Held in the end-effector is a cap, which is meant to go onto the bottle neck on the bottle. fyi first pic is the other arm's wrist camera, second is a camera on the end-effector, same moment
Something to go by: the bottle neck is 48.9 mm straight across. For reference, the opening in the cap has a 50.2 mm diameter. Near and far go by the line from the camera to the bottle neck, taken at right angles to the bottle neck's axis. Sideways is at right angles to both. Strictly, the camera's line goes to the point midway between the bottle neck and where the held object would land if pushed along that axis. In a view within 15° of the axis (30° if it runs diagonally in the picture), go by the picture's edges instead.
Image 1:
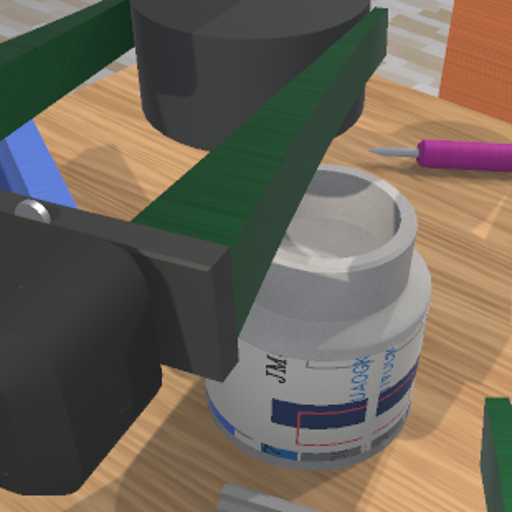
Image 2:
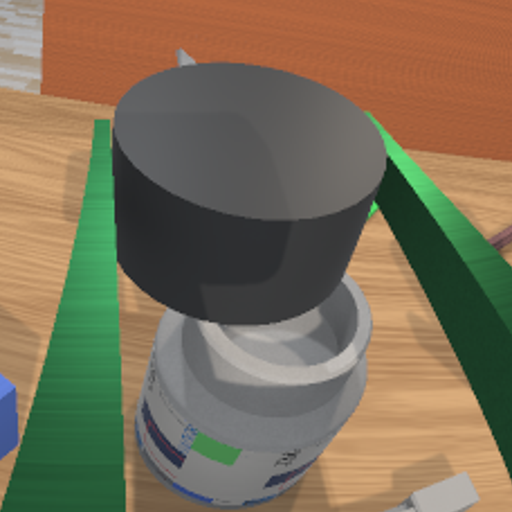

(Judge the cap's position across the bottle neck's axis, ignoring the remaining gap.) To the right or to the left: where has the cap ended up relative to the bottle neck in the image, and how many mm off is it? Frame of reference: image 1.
To the left, 19 mm

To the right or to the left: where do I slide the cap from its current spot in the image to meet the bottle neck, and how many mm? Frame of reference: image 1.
To the right, 19 mm

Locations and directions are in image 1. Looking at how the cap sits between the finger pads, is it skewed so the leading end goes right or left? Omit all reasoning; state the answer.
Left
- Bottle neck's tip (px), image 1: (323, 211)

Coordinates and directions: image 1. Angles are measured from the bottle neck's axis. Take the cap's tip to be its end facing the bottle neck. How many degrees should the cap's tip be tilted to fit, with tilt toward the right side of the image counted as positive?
-2°

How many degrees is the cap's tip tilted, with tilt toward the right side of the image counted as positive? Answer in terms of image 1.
2°
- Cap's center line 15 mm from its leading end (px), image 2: (242, 175)

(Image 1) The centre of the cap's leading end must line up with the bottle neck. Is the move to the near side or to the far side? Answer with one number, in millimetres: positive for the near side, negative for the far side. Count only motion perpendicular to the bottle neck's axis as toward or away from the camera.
8
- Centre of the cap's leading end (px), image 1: (253, 99)
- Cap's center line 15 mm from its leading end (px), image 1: (252, 41)
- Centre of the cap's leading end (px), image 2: (230, 229)
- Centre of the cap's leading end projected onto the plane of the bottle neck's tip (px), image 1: (251, 189)
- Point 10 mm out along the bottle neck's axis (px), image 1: (326, 178)
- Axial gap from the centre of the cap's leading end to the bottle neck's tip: 26 mm
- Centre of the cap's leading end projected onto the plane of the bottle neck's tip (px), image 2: (208, 305)
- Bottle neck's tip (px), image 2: (286, 303)
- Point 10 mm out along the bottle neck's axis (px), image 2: (297, 277)

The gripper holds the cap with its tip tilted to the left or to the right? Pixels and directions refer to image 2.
The tip is tilted to the right.

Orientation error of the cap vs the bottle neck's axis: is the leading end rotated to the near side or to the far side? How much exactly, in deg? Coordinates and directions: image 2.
2 degrees to the far side

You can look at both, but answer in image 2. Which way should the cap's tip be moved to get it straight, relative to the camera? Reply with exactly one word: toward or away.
toward
